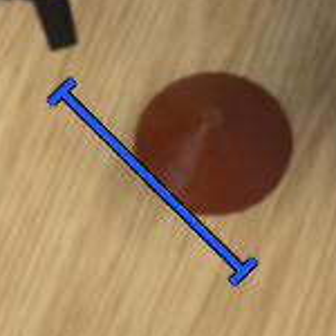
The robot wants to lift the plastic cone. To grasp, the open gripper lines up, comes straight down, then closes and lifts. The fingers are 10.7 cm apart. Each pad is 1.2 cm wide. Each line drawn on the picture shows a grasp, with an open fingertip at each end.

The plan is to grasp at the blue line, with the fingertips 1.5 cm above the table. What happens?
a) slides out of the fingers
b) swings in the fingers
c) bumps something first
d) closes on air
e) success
d
